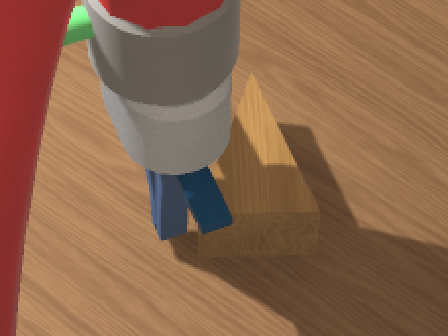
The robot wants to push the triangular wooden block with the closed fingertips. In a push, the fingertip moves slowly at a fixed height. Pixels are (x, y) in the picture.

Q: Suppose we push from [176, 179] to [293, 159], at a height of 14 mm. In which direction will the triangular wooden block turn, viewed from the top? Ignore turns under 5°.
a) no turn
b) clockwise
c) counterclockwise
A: b
